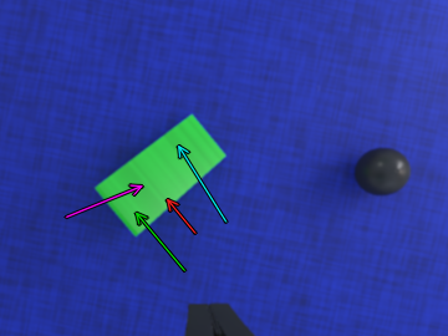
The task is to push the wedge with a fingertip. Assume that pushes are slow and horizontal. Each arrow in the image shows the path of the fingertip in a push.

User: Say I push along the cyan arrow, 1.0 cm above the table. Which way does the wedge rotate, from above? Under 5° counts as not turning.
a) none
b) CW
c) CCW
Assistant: c

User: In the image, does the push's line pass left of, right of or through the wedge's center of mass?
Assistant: Right of it

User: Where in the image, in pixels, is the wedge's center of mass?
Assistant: [152, 182]

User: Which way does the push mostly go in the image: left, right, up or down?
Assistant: up

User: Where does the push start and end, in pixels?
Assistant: From [226, 221] to [178, 146]
